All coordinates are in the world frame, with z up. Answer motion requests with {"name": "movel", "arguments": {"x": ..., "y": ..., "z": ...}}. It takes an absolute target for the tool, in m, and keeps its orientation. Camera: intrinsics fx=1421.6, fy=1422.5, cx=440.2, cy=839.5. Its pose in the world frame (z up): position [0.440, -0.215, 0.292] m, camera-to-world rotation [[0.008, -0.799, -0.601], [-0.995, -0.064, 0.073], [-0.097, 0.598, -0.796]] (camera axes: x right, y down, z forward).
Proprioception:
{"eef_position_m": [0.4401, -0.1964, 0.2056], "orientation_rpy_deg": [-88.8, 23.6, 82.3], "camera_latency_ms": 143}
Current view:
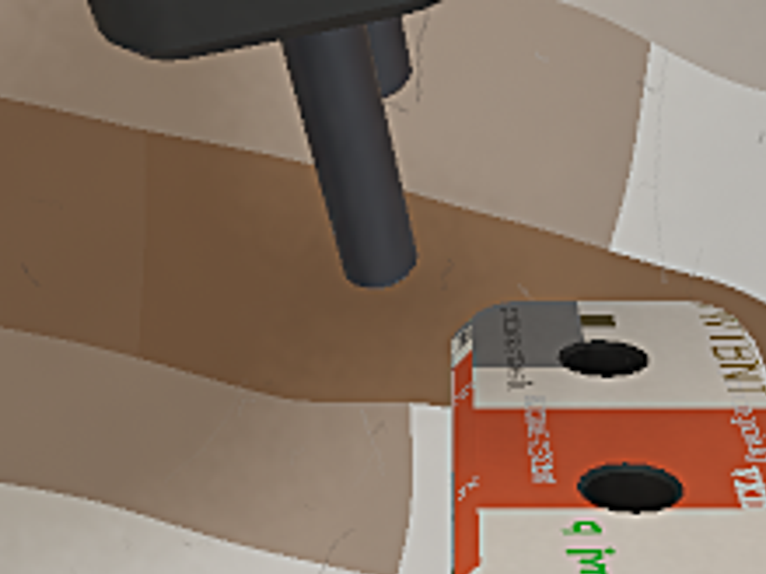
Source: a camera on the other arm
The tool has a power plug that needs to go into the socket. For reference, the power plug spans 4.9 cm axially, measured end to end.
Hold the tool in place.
{"name": "movel", "arguments": {"x": 0.4401, "y": -0.1964, "z": 0.2056}}

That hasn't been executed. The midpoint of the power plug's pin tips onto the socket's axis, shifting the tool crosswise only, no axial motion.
{"name": "movel", "arguments": {"x": 0.4399, "y": -0.2119, "z": 0.2087}}
